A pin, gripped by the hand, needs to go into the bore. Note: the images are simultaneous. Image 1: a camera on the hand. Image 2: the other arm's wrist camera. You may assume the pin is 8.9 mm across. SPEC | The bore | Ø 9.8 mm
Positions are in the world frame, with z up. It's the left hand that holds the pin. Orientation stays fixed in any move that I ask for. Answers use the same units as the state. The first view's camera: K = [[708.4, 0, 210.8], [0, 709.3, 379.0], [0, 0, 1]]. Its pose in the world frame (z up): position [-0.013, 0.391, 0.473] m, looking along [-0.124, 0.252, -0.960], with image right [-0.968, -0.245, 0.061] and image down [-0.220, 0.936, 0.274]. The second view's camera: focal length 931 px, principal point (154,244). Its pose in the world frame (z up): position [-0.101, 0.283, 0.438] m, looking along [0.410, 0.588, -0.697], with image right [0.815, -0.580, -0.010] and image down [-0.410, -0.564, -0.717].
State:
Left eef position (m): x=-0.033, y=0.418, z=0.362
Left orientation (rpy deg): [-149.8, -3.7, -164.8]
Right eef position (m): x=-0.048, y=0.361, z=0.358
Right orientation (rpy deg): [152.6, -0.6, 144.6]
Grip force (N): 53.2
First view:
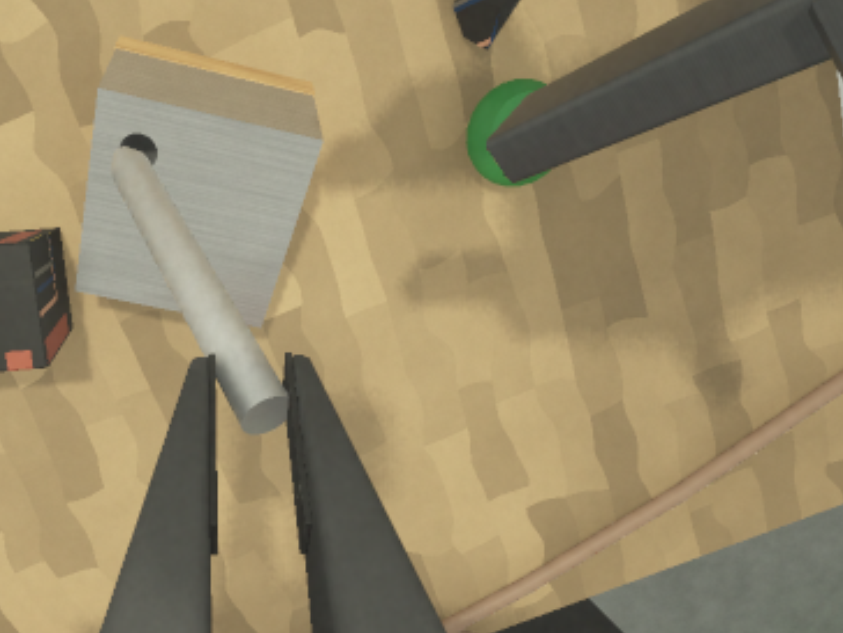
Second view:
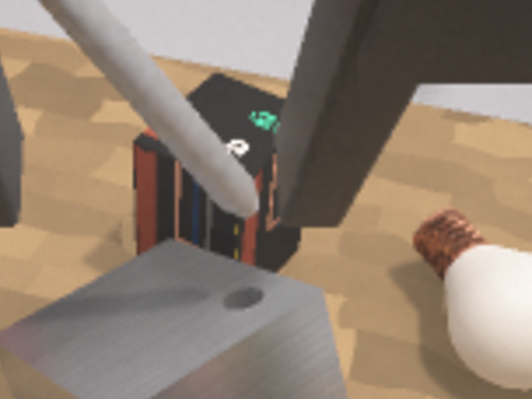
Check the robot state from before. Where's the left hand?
x=-0.033, y=0.418, z=0.362

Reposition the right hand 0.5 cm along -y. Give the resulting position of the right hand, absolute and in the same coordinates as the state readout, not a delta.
x=-0.048, y=0.356, z=0.358
